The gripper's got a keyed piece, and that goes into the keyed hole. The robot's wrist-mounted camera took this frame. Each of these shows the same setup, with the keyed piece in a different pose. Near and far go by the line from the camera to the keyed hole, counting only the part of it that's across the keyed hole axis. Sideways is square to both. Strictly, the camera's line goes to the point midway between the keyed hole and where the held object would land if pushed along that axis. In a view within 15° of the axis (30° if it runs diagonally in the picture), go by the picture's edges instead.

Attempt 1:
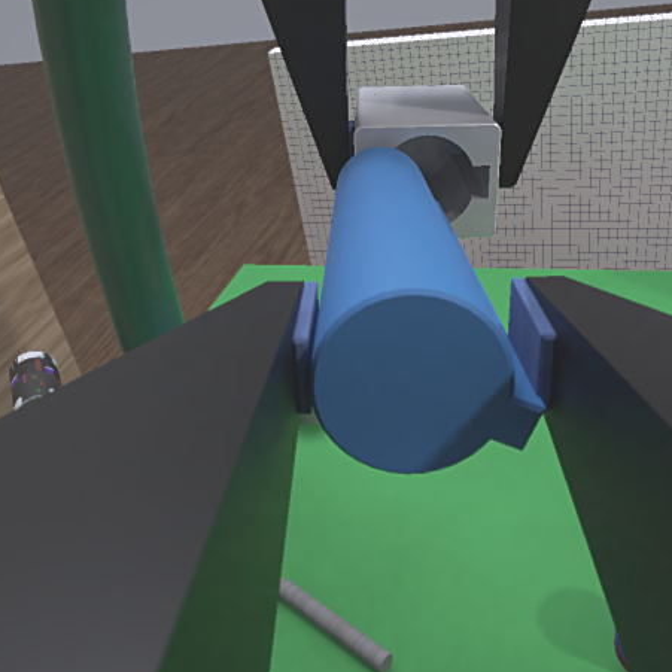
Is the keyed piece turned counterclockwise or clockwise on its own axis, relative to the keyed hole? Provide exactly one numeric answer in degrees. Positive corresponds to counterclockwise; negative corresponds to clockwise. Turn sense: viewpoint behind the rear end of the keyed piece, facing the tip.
-23
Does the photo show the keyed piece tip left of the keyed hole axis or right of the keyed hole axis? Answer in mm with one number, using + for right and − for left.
-12.4
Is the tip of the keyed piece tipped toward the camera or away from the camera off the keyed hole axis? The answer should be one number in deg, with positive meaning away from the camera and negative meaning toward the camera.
5
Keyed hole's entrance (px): (426, 183)
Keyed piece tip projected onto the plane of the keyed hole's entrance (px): (379, 182)
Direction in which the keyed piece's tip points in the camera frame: [0.01, -0.33, 0.95]
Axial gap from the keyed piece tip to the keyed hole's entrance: 7.8 mm

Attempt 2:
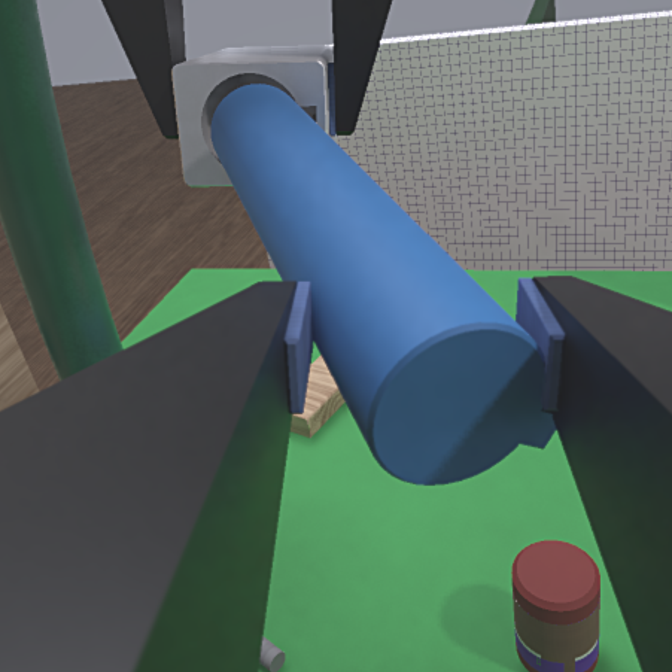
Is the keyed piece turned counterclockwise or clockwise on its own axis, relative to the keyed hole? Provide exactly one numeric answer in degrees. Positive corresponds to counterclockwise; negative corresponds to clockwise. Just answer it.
-27
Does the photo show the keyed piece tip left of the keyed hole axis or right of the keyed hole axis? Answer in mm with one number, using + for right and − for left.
2.5
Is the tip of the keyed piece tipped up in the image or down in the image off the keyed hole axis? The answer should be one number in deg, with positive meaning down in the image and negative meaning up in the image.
-7
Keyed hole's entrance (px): (251, 125)
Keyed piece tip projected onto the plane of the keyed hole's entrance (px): (261, 125)
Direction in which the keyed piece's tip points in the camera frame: [-0.31, -0.47, 0.83]
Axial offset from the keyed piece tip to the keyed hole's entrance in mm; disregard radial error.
Unclear from nearly end-on: about 0 to 20 mm. A side view would settle it.

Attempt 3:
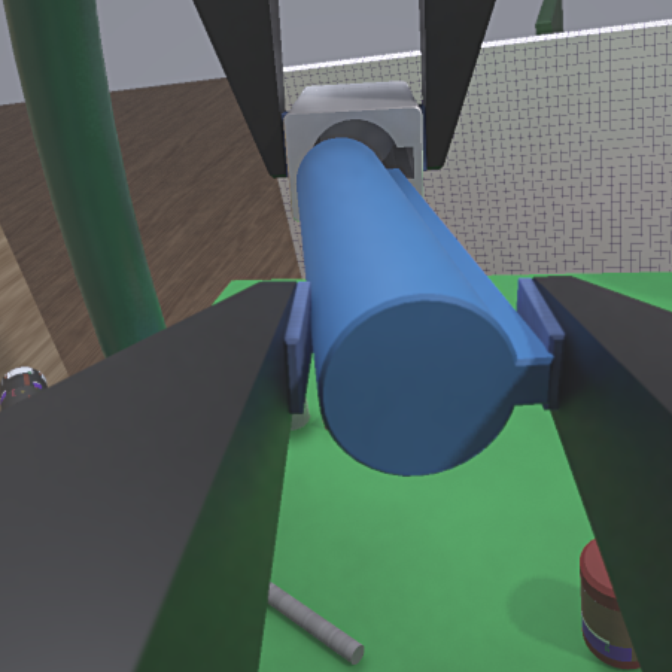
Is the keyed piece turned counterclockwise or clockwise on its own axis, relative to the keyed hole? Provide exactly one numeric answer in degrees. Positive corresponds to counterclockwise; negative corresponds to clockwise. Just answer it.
-2
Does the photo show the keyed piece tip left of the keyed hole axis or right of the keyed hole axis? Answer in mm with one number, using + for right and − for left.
-3.5
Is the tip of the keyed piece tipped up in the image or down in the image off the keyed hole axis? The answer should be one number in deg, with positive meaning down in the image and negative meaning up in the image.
1
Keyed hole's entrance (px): (355, 165)
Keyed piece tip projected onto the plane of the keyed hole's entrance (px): (342, 165)
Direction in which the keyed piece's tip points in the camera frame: [-0.09, -0.35, 0.93]
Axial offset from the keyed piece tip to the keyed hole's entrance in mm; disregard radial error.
Unclear from nearly end-on: about 11 to 33 mm. A side view would settle it.

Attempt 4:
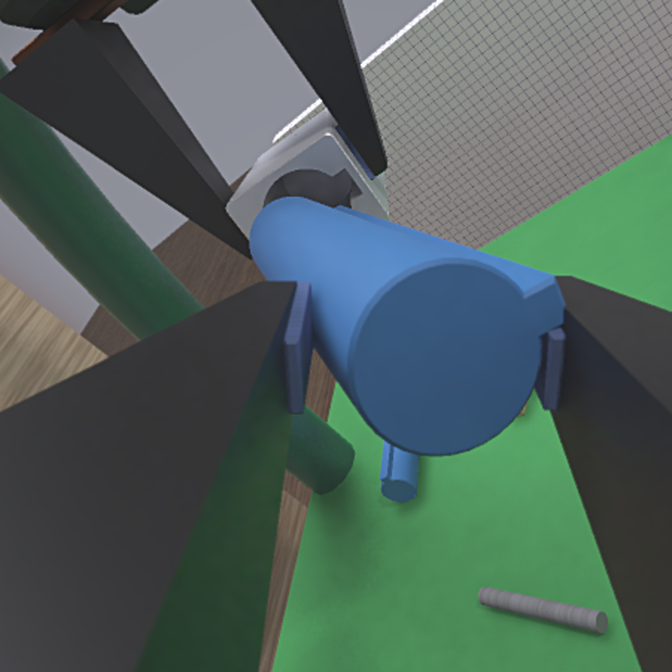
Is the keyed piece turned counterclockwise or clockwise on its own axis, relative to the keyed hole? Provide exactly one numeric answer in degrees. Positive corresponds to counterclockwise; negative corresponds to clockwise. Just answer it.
-12
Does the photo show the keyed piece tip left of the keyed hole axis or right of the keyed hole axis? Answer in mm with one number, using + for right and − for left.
-1.7
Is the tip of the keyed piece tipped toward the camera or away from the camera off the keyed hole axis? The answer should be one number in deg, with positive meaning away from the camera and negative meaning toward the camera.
14
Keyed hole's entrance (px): (307, 213)
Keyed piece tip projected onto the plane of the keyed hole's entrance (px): (300, 215)
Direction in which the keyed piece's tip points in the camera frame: [-0.22, -0.19, 0.96]
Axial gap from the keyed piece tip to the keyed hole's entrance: 24.4 mm

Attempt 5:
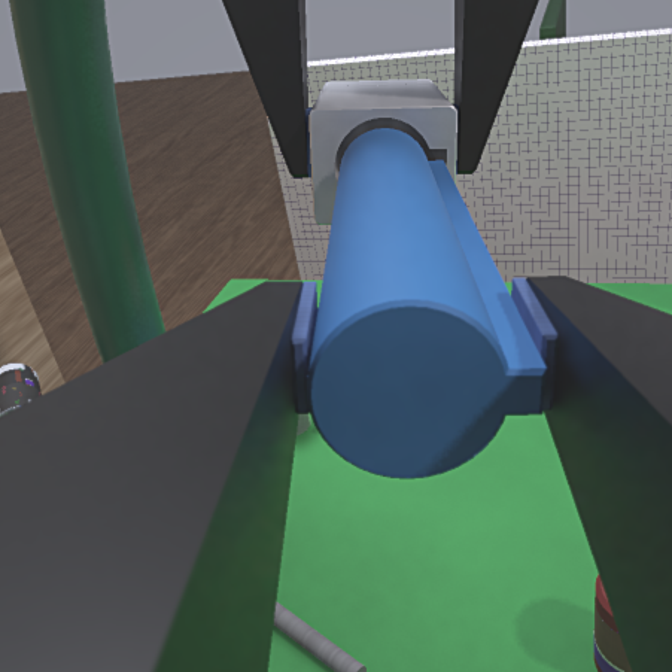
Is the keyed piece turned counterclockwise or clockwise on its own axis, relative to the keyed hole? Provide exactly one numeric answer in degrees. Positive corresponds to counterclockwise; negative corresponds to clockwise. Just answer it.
0
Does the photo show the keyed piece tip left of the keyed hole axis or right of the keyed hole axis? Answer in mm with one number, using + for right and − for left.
0.0
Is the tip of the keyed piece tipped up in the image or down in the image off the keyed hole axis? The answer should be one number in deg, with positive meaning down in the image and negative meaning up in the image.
0
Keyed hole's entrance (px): (383, 167)
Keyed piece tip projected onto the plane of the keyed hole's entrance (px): (383, 167)
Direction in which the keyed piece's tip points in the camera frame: [0.02, -0.37, 0.93]
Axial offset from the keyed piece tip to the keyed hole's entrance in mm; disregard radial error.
Unclear from nearly end-on: about 0 to 18 mm. A side view would settle it.

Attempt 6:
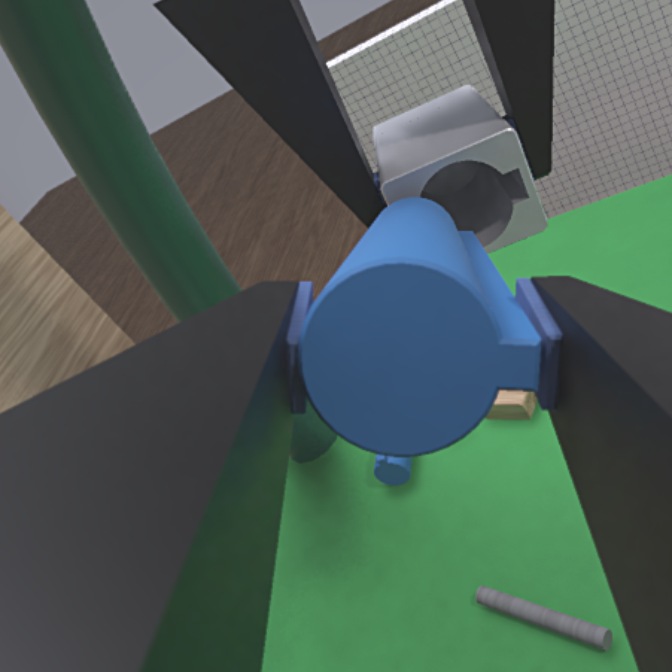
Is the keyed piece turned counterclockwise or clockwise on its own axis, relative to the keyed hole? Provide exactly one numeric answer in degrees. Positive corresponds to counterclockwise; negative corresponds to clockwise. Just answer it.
-24
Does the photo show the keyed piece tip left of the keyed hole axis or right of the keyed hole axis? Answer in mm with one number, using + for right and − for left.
-15.8
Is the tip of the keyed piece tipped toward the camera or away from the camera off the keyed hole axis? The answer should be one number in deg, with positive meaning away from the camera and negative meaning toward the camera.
15
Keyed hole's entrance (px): (465, 207)
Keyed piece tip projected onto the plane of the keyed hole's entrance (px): (410, 227)
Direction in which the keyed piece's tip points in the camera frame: [0.10, -0.19, 0.98]
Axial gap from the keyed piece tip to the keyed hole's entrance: 10.1 mm

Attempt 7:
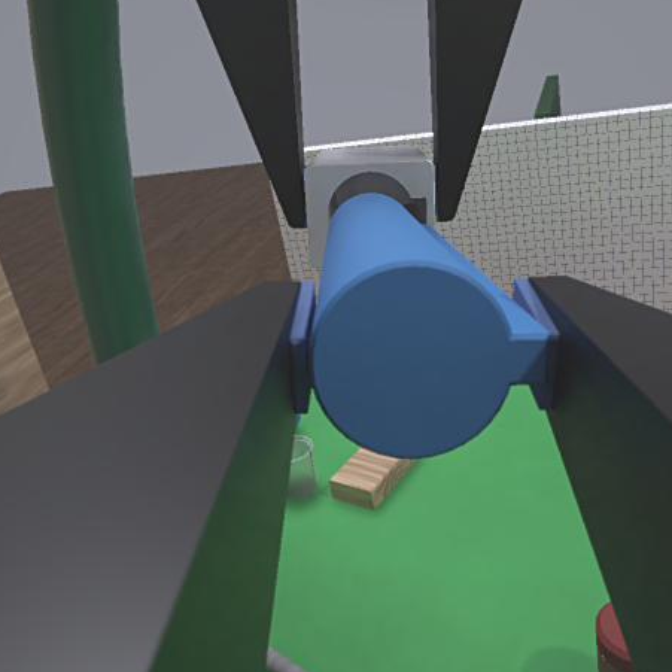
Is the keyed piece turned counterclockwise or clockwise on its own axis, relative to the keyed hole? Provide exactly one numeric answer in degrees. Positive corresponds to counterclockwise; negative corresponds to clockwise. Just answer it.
-2
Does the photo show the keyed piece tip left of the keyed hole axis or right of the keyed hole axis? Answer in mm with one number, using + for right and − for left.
-0.1
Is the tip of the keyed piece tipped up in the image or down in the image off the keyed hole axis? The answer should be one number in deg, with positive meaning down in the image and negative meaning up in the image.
4
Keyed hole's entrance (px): (370, 215)
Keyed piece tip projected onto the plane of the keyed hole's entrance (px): (370, 219)
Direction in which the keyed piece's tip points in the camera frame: [-0.01, -0.20, 0.98]
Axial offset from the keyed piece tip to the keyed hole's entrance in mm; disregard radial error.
Unclear from nearly end-on: about 18 to 41 mm. A side view would settle it.

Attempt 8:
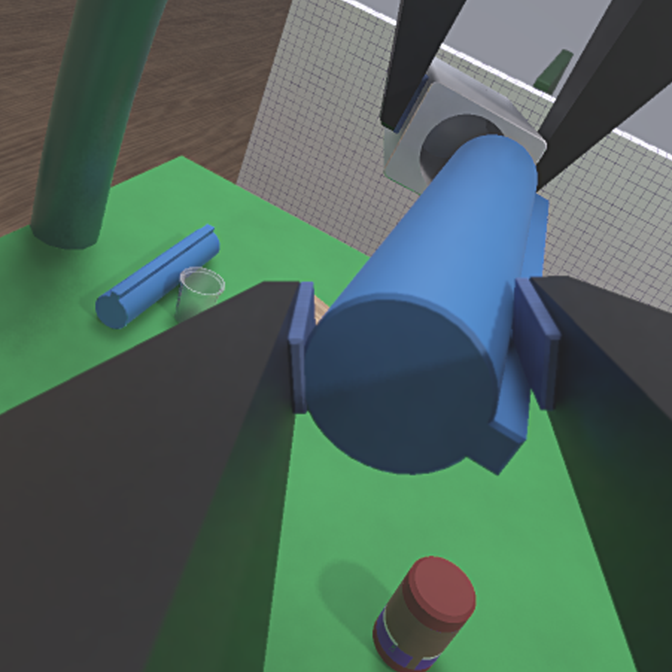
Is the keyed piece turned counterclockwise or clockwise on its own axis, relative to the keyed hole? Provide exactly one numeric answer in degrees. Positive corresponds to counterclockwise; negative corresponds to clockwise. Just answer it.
1
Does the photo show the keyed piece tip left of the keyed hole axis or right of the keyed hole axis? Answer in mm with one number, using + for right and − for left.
4.3
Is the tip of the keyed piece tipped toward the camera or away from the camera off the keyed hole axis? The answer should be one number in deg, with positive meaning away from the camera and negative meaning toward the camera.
9
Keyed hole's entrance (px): (464, 159)
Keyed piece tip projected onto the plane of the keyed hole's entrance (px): (477, 152)
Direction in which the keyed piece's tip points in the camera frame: [0.27, -0.35, 0.90]
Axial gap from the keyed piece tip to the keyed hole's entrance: 29.6 mm
